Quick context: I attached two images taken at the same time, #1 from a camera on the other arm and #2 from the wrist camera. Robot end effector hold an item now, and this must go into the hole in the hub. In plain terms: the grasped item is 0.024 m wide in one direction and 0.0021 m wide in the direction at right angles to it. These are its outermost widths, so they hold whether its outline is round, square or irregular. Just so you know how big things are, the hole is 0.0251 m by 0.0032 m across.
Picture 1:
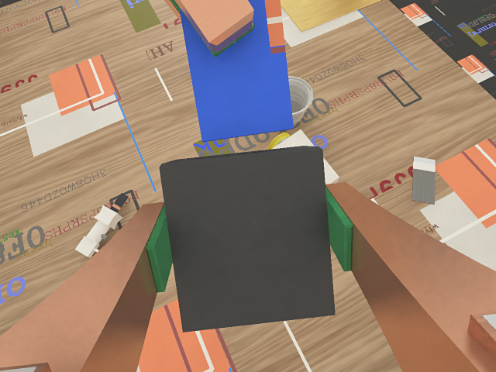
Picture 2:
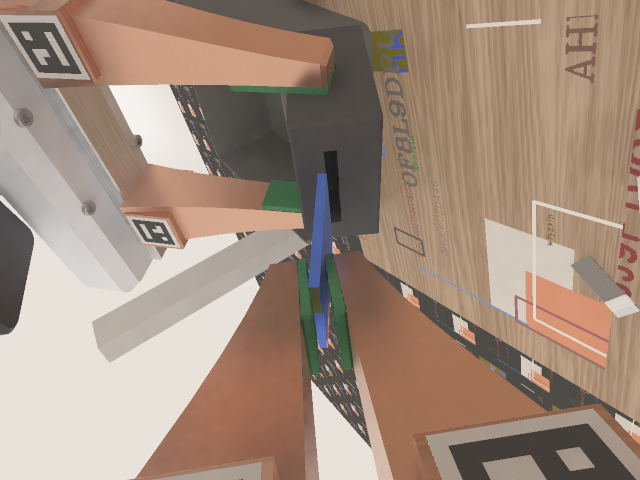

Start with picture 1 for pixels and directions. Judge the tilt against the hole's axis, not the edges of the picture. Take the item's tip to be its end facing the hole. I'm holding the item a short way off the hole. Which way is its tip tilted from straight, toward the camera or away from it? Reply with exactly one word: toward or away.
away
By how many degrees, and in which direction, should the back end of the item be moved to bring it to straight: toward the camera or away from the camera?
6°, away from the camera
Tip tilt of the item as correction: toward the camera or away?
As correction, the tip should be tilted 6° toward the camera.
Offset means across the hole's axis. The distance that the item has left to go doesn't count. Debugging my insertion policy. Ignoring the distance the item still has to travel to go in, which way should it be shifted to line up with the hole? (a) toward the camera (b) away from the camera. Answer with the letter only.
b
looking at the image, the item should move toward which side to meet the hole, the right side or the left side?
the left side
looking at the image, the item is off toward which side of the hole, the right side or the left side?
the right side
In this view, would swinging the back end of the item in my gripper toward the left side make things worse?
Yes
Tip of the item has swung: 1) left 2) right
2
